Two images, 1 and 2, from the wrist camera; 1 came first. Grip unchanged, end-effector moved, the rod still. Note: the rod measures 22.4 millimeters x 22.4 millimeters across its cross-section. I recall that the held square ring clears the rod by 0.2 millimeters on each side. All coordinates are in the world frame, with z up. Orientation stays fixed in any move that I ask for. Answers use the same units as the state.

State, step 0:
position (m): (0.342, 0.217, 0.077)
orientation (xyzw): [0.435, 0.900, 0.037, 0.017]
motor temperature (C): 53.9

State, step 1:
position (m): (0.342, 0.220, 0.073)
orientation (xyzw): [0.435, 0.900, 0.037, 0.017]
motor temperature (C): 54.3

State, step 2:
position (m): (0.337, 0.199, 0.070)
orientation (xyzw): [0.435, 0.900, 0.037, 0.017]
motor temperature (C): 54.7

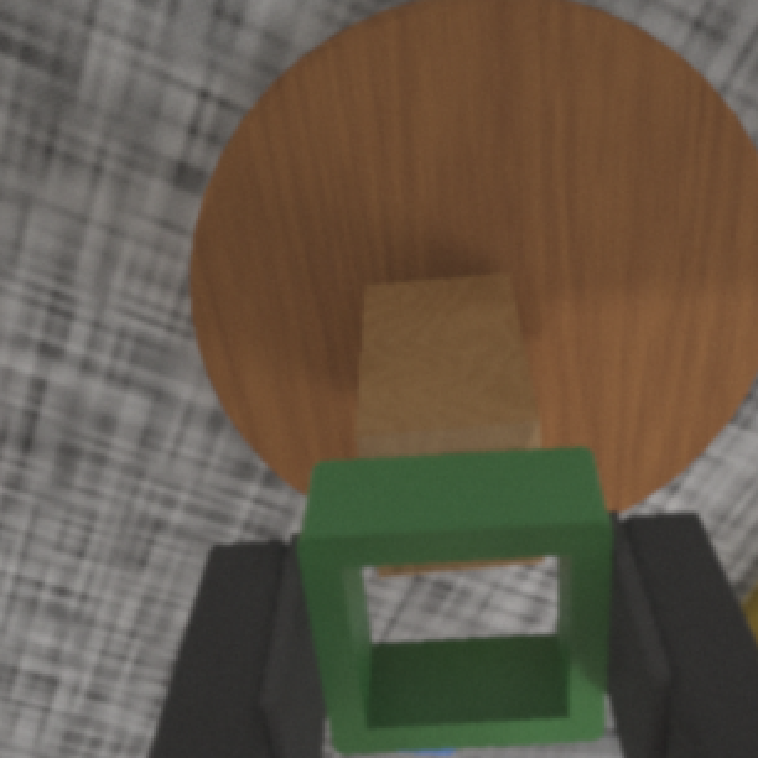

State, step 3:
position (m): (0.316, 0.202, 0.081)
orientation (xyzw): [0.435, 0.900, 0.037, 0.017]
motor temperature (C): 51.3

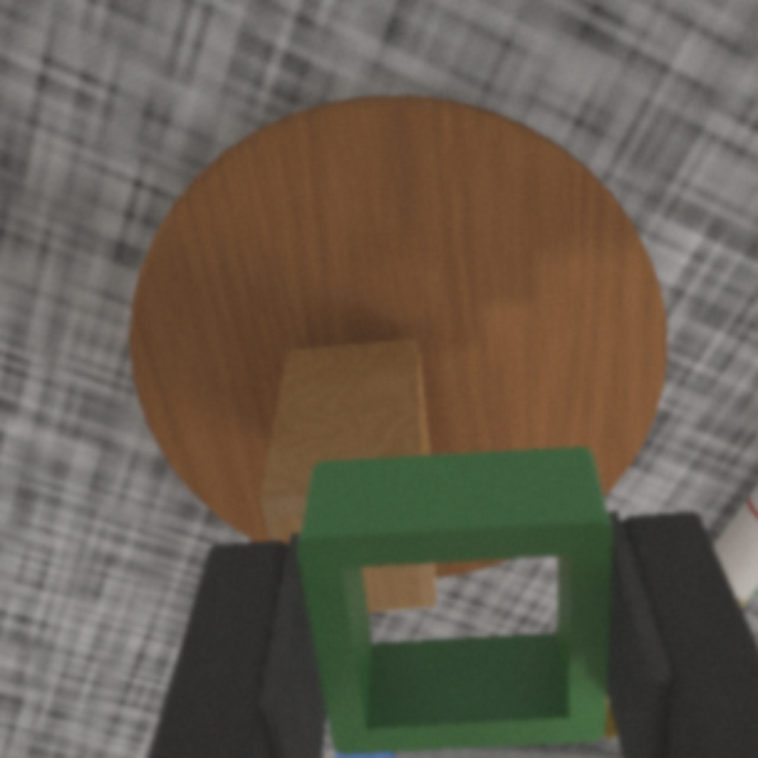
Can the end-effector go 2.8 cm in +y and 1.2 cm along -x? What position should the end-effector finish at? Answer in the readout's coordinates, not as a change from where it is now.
(0.304, 0.230, 0.081)

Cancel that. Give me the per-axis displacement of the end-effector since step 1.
(-0.026, -0.018, 0.008)

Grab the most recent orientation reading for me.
[0.435, 0.900, 0.037, 0.017]

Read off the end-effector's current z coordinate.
0.081
